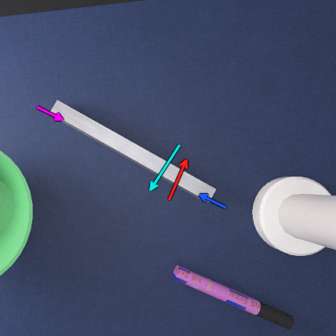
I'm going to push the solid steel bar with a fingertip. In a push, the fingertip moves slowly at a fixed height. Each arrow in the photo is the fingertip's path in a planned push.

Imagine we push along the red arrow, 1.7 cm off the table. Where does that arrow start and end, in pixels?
From (169, 199) to (186, 160)

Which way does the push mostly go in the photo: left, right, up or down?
up

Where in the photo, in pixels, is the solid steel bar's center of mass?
(131, 151)

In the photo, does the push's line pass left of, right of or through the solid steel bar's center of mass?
Right of it

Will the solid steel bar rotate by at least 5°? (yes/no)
yes
